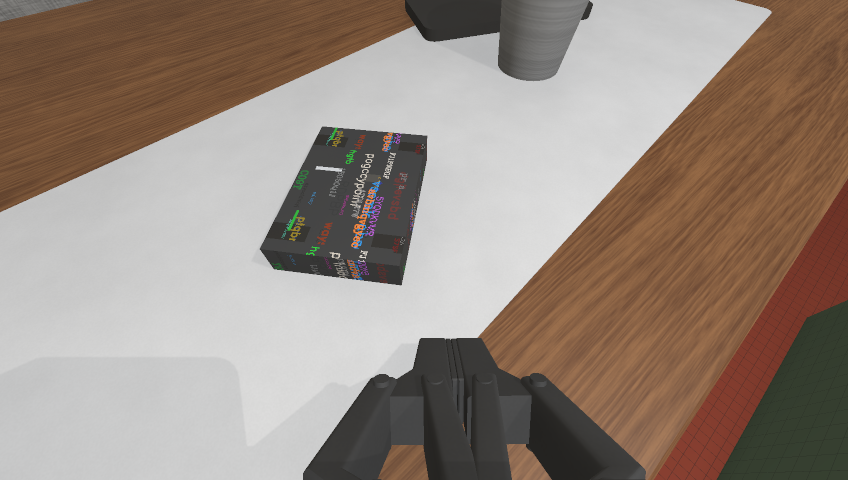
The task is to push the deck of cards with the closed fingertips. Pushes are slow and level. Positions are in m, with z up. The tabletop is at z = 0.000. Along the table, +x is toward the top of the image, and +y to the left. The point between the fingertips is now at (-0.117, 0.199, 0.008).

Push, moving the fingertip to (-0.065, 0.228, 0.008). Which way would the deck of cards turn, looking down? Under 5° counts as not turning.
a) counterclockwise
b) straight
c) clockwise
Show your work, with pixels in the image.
The push goes from (450, 356) to (382, 243).
In the image, it goes mostly up.
The center of mass is at (357, 196).
The push's line passes through the center of mass.
Pushing up, through the center of mass, slides it with almost no turn.
Answer: b

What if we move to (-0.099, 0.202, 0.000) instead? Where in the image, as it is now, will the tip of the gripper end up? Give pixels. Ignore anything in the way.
(438, 319)

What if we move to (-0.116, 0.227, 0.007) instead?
(376, 354)

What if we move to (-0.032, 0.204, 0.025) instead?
(432, 166)

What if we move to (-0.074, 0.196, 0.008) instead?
(452, 259)

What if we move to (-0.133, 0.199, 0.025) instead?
(456, 394)

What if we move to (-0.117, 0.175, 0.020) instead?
(519, 346)

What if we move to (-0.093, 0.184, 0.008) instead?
(482, 296)
